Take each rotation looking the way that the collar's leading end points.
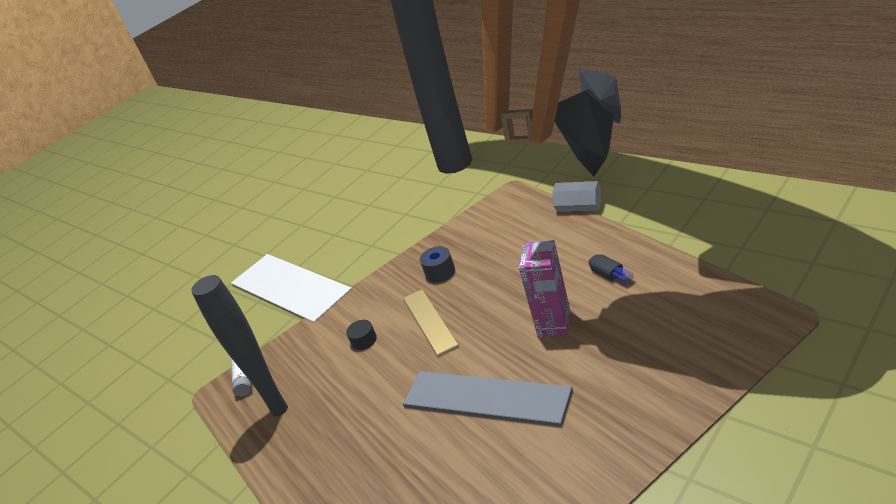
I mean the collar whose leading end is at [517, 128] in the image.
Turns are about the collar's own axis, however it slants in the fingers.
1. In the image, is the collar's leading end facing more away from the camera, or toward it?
toward
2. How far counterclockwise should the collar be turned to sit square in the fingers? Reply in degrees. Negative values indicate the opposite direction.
+16
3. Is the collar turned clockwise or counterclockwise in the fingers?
clockwise
